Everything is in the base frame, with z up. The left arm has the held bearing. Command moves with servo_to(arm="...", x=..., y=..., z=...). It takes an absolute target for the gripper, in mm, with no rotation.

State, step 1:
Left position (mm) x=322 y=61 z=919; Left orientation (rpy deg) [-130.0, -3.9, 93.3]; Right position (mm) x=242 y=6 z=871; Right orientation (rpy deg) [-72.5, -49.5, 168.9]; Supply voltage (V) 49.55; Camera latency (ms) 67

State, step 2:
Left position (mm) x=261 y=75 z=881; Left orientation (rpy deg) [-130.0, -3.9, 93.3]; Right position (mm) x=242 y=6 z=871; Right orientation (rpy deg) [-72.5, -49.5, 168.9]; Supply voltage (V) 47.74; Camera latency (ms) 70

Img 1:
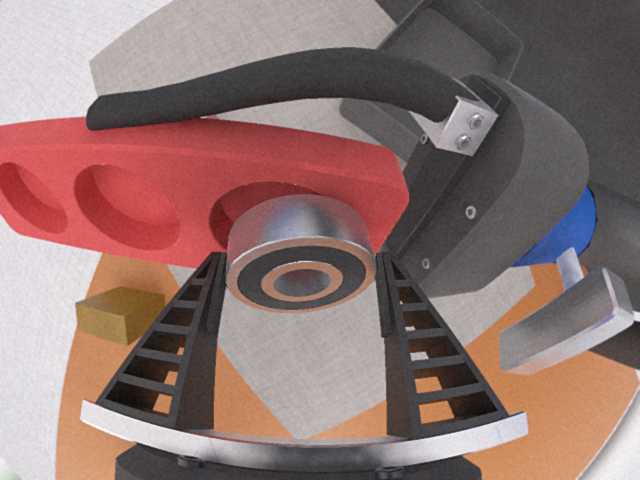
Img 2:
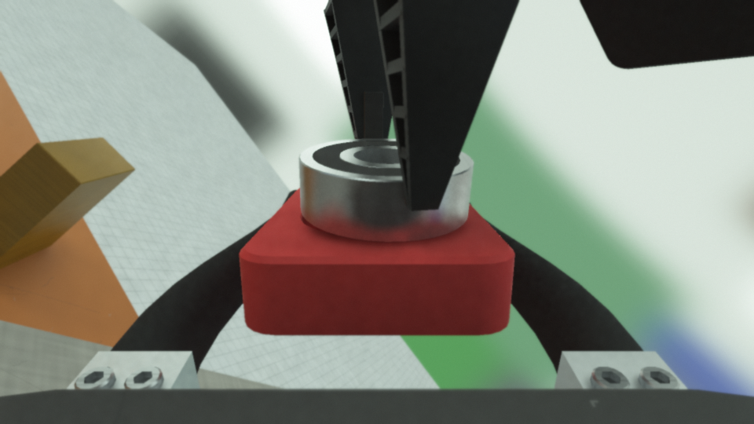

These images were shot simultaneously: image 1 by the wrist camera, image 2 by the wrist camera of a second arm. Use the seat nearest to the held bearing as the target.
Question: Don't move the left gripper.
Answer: servo_to(arm="left", x=261, y=75, z=881)
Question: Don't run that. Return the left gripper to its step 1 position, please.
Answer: servo_to(arm="left", x=322, y=61, z=919)
